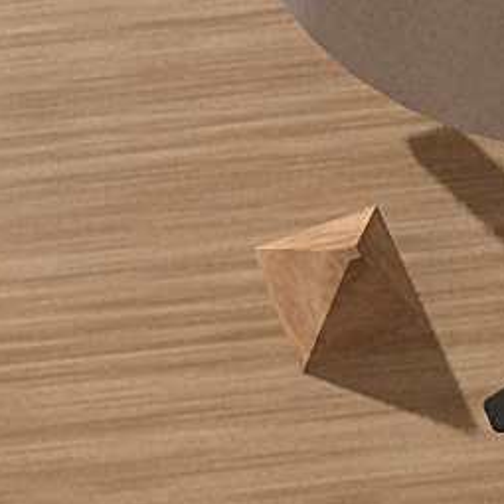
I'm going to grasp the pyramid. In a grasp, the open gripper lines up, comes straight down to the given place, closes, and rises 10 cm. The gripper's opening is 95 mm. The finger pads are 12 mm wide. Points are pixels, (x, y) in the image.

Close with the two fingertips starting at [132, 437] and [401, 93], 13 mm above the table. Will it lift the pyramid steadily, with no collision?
No
